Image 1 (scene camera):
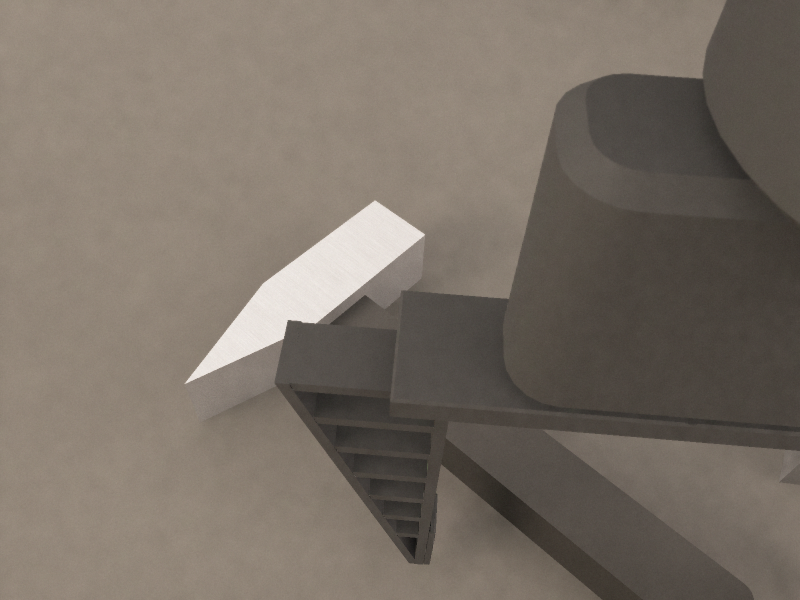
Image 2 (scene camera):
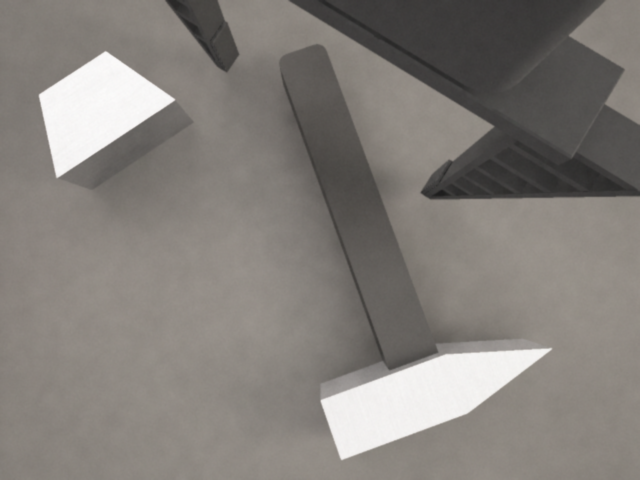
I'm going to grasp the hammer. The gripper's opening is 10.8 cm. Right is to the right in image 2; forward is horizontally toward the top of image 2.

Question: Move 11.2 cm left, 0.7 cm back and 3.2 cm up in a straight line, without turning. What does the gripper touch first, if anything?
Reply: The hammer
